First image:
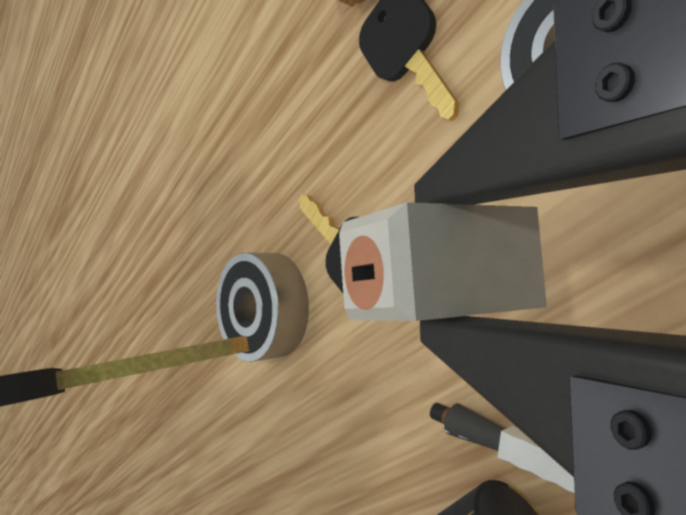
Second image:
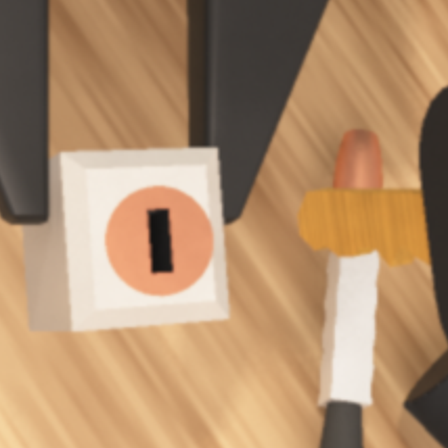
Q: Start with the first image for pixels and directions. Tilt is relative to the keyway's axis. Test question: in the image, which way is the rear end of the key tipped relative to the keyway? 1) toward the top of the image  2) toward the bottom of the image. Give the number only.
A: 2
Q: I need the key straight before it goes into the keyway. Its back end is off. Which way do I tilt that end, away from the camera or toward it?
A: Toward the camera.
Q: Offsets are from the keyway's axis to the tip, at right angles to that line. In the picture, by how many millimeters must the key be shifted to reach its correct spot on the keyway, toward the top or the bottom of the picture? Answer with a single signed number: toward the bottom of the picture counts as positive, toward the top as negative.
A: -10 mm
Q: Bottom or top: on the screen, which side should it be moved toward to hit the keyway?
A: top
